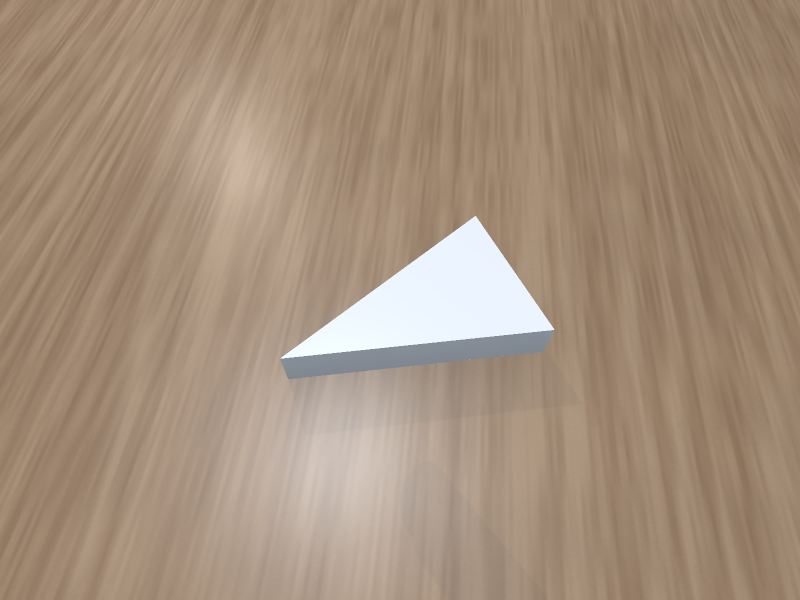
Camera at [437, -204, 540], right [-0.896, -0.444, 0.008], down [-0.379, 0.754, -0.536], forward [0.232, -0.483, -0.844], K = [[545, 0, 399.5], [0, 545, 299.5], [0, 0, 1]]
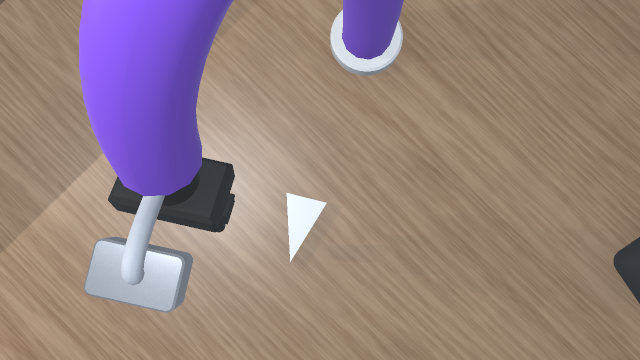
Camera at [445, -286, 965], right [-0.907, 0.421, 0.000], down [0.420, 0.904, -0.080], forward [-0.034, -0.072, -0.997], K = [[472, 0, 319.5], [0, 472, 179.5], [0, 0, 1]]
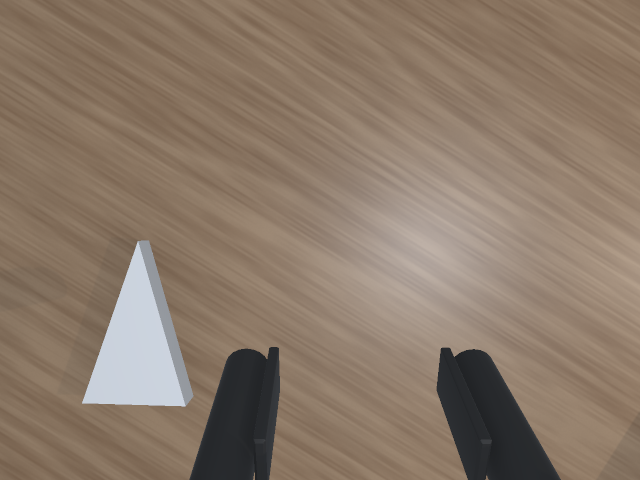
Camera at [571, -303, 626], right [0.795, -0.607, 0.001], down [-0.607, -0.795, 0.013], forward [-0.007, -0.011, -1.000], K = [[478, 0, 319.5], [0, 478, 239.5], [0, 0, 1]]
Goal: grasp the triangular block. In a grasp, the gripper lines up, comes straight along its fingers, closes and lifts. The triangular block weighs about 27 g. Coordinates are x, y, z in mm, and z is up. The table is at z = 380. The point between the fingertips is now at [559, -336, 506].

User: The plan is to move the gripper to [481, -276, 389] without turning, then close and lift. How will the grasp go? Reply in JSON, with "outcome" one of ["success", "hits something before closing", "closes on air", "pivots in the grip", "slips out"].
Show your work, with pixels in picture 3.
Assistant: Open fingertips: [101, 299] and [181, 299]
Their height above the table: 9 mm
Way in: clear.
The fingers overlap it by 8 mm from their tips.
Width at the pads: 23 mm
Once gripped, the pads press on it about 20° from head-on.
Weight: about 27 g
Center of mass: [140, 346]
The pads can hold that.
Answer: {"outcome": "success"}

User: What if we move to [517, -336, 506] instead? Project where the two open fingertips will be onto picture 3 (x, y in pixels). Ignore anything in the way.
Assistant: [147, 468] and [305, 469]
